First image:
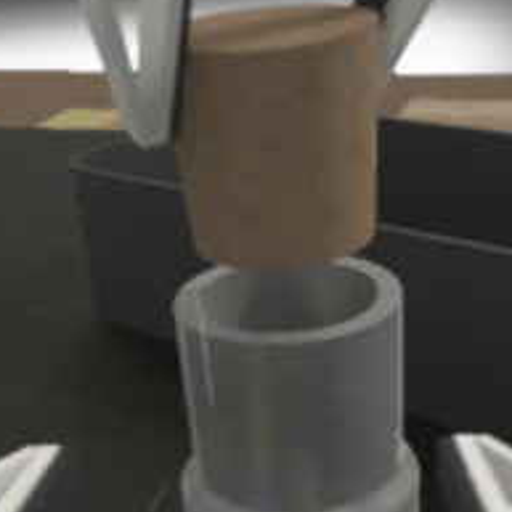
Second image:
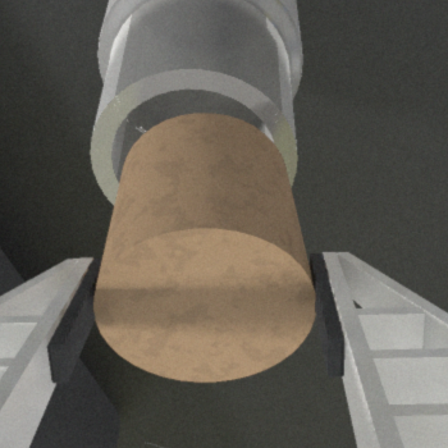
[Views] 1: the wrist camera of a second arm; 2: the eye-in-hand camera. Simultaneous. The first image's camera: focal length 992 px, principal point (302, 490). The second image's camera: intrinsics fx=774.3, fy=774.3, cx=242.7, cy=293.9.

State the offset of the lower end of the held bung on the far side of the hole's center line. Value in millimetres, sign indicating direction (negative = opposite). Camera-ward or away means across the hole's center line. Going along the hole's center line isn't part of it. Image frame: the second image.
-3.7
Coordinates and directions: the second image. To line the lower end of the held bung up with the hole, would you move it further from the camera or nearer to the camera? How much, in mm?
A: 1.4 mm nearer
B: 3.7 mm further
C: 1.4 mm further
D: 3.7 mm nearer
B
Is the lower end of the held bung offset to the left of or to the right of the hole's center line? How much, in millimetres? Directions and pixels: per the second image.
1.9 mm right
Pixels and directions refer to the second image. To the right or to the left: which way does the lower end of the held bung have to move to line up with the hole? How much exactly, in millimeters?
1.9 mm left
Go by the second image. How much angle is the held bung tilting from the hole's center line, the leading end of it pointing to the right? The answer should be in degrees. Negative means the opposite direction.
-2
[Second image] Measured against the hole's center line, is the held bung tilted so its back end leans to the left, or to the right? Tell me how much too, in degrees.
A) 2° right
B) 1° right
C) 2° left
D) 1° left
A
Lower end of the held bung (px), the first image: (284, 235)
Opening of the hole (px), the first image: (287, 294)
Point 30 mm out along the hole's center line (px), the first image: (273, 83)
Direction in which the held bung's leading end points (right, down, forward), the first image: [0.08, 0.82, 0.57]
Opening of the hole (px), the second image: (194, 162)
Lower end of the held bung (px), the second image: (205, 184)
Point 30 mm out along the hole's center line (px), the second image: (186, 290)
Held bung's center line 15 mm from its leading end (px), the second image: (205, 250)
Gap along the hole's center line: 10.6 mm
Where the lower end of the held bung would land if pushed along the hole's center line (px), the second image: (207, 144)
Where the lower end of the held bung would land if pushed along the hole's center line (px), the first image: (289, 305)
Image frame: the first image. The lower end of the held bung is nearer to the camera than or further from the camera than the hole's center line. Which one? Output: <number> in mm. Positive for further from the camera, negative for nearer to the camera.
-4.2
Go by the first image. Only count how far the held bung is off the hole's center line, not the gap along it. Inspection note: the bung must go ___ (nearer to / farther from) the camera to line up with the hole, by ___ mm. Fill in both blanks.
Farther from, 4.2 mm
